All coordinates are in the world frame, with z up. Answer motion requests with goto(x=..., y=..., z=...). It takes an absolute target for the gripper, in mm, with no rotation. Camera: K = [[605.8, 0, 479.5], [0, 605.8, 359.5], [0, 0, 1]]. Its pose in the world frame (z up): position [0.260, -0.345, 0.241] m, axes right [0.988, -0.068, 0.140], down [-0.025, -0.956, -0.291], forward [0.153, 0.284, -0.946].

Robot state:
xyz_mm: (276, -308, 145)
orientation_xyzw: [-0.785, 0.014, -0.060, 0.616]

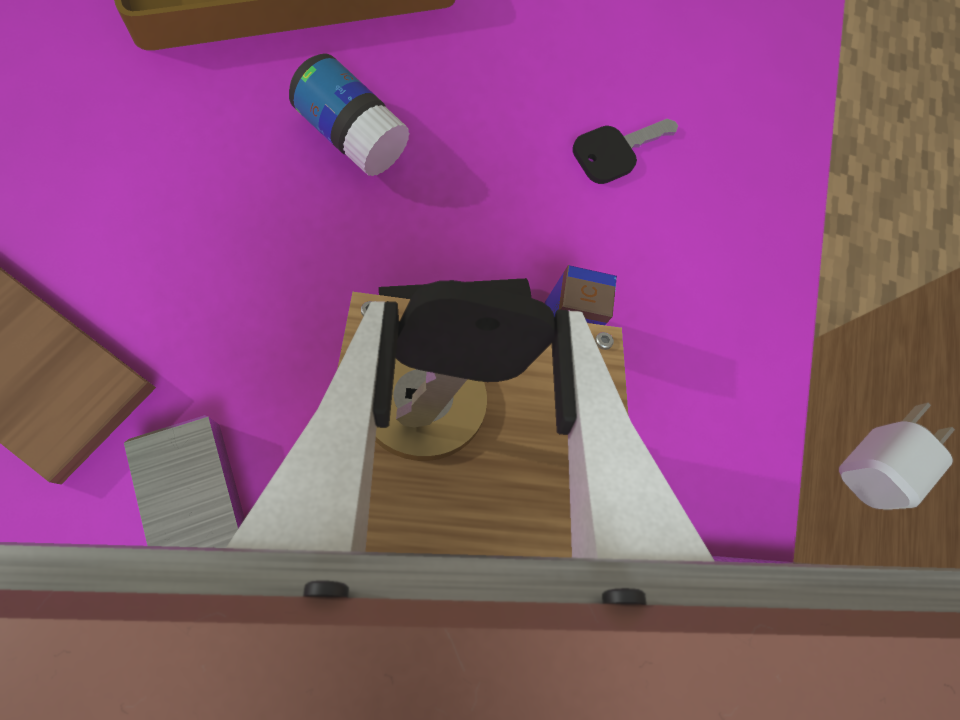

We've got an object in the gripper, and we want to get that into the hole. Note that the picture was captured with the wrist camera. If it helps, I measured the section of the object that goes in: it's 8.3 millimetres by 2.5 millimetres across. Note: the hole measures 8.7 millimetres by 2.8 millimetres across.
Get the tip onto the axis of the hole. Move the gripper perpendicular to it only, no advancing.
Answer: goto(x=280, y=-301, z=143)
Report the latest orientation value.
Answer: [-0.785, 0.014, -0.060, 0.616]
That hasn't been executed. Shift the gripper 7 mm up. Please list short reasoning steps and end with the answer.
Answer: Now at (276, -308, 145)
Move by (0, 0, 7)
x: 276 + 0 = 276
y: -308 + 0 = -308
z: 145 + 7 = 152
=> goto(x=276, y=-308, z=152)
